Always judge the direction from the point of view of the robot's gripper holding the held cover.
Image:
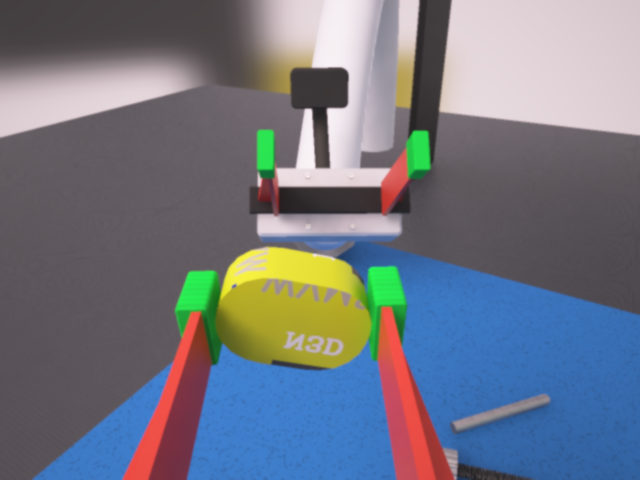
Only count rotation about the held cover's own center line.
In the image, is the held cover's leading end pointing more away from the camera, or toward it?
Away
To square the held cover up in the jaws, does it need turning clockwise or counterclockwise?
Counterclockwise
